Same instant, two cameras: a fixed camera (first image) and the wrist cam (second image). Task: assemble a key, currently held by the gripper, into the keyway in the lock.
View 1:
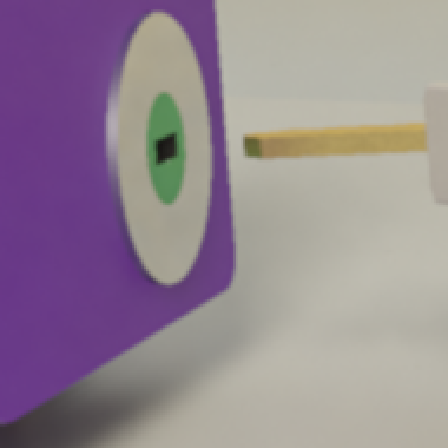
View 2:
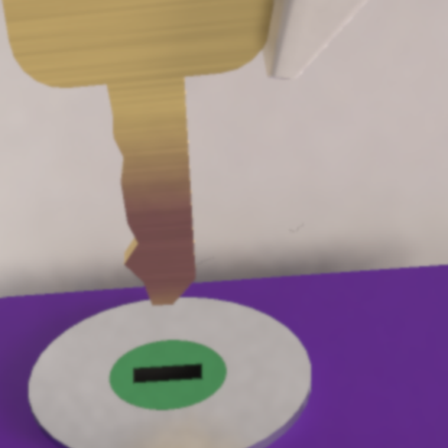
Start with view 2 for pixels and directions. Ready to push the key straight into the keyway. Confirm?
Yes. It's lined up and straight, so push it straight in.
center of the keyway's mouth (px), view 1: (166, 148)
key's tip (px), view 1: (246, 144)
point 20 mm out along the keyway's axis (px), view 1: (329, 142)
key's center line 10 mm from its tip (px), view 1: (328, 141)
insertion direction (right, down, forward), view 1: [-0.94, 0.02, 0.34]
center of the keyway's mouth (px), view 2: (167, 373)
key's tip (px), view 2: (162, 298)
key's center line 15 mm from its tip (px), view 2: (151, 168)
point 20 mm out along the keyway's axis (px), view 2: (154, 213)
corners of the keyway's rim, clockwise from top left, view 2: (133, 368), (202, 363), (202, 379), (132, 383)
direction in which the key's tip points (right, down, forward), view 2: [0.12, 0.75, 0.65]
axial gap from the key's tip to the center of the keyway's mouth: 10.0 mm
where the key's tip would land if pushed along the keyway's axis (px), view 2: (169, 374)
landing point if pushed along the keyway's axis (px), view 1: (165, 148)

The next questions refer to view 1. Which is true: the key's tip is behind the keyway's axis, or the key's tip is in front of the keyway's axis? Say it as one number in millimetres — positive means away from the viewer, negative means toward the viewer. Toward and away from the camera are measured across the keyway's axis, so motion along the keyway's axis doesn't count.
-0.2

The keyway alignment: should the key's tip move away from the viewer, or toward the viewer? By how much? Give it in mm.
0.2 mm away
